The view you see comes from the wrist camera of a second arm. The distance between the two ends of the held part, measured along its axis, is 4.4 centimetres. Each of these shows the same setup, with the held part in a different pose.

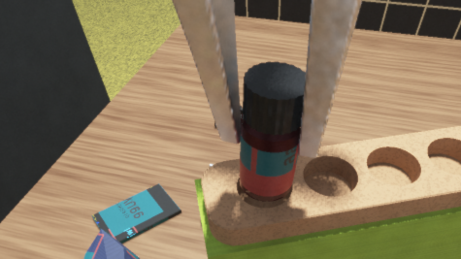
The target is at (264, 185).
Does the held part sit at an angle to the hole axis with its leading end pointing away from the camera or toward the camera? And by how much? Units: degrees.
2.4 degrees toward

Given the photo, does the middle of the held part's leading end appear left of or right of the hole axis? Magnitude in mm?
0 mm

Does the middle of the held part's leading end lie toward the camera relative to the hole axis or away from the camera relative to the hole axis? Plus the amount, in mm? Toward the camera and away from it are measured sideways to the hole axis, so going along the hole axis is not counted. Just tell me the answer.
2 mm toward

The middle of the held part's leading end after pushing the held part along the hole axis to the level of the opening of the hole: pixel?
(265, 189)

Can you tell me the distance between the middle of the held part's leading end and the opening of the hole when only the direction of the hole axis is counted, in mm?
3

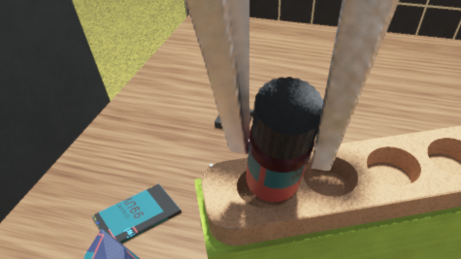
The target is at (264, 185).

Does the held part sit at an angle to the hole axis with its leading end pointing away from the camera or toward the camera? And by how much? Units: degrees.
12.7 degrees away

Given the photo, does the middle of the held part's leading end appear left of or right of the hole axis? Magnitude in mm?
3 mm right

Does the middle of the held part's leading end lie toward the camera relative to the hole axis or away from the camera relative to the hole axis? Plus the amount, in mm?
1 mm toward

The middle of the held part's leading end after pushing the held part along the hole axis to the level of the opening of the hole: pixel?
(271, 188)

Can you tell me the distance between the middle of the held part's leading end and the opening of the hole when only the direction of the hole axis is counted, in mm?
3

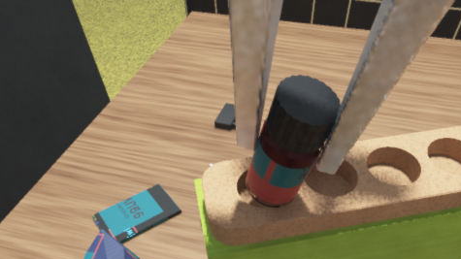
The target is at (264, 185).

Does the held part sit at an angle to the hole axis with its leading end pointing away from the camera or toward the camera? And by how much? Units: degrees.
4.7 degrees away

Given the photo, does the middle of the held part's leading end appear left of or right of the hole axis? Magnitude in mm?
2 mm right

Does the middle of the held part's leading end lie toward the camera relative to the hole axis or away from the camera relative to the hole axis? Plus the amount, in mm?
3 mm toward

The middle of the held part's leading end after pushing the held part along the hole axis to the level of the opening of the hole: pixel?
(269, 191)

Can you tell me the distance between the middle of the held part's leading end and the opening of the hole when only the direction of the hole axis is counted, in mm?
2

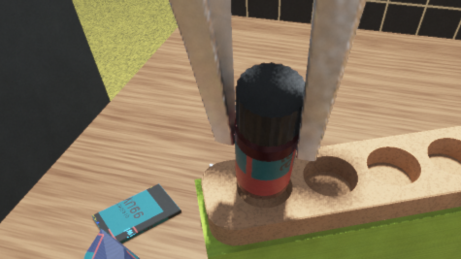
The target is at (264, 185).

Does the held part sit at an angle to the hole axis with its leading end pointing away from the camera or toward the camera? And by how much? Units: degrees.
9.8 degrees away

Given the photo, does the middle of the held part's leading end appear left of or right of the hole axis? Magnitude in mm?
1 mm left

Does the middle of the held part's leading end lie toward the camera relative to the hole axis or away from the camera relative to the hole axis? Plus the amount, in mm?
2 mm toward

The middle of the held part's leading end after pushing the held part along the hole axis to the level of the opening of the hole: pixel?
(262, 189)

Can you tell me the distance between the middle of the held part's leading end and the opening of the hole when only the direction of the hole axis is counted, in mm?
6

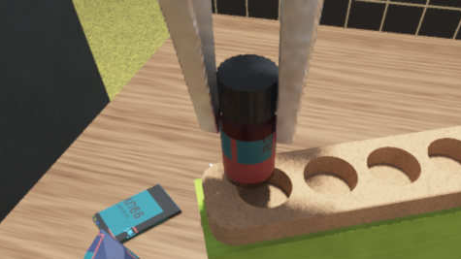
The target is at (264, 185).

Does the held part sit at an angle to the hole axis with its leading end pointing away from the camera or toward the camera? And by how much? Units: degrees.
0.0 degrees

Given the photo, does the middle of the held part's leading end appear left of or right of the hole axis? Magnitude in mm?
7 mm left

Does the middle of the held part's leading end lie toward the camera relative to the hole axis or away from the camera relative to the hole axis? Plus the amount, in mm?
7 mm away

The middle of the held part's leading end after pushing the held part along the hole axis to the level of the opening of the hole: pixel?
(249, 173)

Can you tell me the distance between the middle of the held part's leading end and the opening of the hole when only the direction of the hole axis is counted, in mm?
0

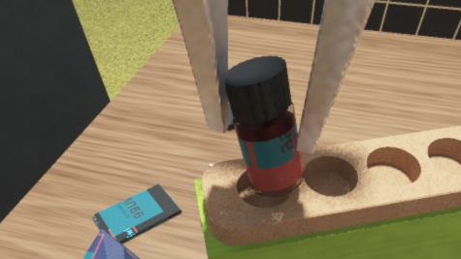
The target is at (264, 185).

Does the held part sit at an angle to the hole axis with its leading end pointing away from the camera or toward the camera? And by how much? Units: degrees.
9.3 degrees toward

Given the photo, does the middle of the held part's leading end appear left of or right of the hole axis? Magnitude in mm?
5 mm right

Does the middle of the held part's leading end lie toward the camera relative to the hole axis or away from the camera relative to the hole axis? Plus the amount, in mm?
1 mm toward

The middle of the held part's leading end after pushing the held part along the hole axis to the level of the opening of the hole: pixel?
(277, 189)

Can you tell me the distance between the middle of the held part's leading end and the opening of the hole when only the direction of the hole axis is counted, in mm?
4

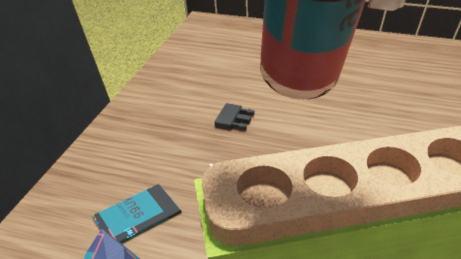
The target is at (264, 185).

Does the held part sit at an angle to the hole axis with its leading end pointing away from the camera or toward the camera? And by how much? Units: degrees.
10.2 degrees away

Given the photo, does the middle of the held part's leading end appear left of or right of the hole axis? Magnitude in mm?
8 mm right

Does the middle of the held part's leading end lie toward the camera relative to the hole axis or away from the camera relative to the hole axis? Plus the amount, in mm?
7 mm toward

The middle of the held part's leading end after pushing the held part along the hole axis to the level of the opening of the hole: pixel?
(282, 201)

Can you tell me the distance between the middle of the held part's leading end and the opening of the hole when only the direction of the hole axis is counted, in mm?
54

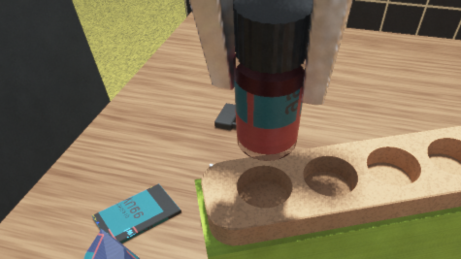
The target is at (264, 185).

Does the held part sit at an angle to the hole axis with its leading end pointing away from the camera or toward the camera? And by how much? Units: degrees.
0.0 degrees

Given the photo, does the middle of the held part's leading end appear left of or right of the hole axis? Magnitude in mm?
0 mm

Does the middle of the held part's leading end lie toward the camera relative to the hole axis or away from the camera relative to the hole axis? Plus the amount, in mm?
0 mm

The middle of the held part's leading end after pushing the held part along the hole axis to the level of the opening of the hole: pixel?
(264, 185)

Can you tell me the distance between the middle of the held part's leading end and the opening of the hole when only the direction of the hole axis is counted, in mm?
23
